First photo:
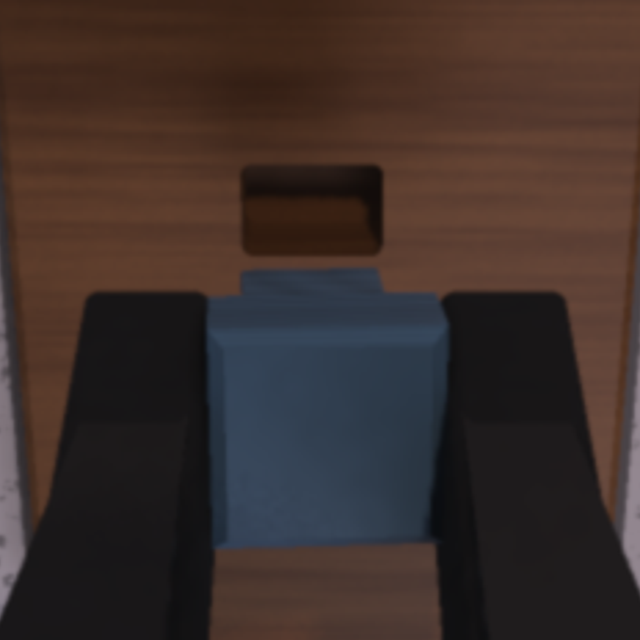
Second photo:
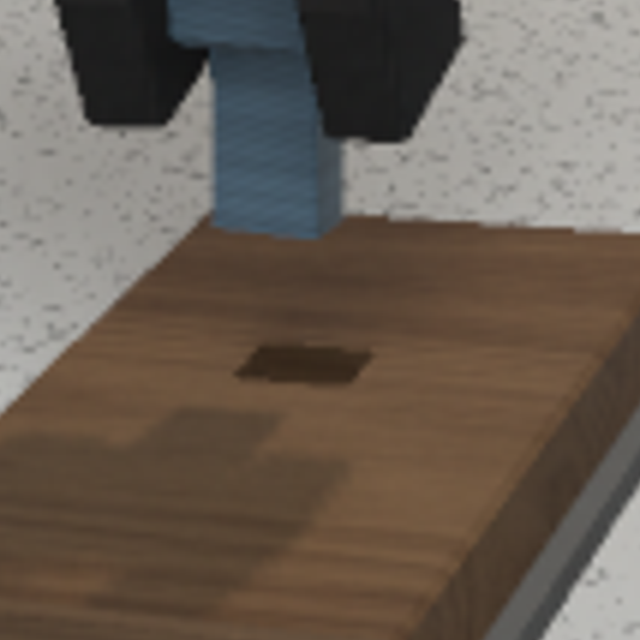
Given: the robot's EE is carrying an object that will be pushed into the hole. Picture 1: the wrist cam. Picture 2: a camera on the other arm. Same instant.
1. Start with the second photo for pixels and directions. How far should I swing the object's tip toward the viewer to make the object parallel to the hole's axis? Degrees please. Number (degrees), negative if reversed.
-4.0

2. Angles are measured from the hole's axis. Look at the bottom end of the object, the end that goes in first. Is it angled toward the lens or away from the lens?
toward

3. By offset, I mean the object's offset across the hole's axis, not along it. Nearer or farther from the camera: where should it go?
farther

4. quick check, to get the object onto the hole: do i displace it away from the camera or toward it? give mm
away from the camera, 2.2 mm

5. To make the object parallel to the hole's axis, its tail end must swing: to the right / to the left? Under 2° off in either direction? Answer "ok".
left

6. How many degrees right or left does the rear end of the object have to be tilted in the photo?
5.2° left.

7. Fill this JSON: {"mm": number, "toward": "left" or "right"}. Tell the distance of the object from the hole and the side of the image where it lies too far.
{"mm": 1.0, "toward": "left"}

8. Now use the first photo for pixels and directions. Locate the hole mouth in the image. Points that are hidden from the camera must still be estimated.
(312, 210)

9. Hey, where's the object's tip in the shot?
(309, 311)

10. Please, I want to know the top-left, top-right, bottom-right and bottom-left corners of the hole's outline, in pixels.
(239, 163), (384, 163), (382, 257), (241, 257)

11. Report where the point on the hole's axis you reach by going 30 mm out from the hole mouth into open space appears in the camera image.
(309, 362)

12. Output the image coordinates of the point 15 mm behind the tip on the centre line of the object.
(319, 378)

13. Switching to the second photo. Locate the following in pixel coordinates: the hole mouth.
(304, 364)

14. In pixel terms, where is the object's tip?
(278, 223)

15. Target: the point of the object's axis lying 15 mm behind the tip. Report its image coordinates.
(276, 69)

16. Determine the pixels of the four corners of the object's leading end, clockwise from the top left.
(212, 227), (241, 206), (344, 218), (317, 240)

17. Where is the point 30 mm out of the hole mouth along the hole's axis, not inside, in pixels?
(274, 74)

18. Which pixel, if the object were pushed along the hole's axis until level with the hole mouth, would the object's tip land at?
(294, 374)

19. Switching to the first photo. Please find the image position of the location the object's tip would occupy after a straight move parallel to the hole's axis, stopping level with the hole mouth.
(311, 237)

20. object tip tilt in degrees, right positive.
-2.9

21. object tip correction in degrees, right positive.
2.9
